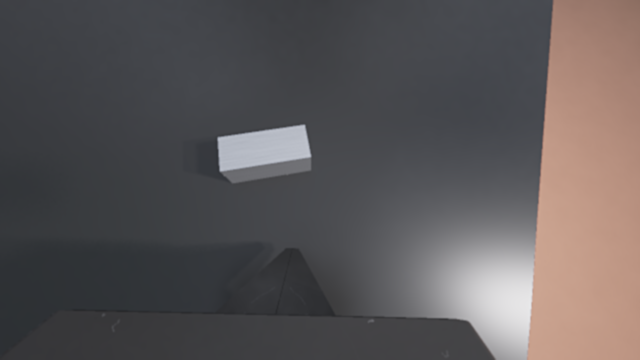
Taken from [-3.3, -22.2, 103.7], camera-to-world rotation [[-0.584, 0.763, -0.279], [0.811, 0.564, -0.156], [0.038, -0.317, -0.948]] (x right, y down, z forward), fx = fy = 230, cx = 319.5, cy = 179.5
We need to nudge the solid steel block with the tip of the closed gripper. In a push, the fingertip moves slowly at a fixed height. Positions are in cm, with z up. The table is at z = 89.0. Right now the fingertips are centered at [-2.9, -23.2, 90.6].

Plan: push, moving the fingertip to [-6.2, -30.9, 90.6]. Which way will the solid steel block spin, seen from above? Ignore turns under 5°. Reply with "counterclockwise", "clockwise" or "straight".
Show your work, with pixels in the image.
The push goes from [292, 250] to [229, 132].
In the image, it goes mostly up.
The center of mass is at [267, 155]. Projected to the push's height, it's at [266, 151].
The push's line passes left of the center of mass.
Pushing up, left of the center of mass, turns it clockwise.
Answer: clockwise

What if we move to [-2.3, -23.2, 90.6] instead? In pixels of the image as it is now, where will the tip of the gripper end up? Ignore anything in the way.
[284, 261]

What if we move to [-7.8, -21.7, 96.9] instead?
[405, 151]
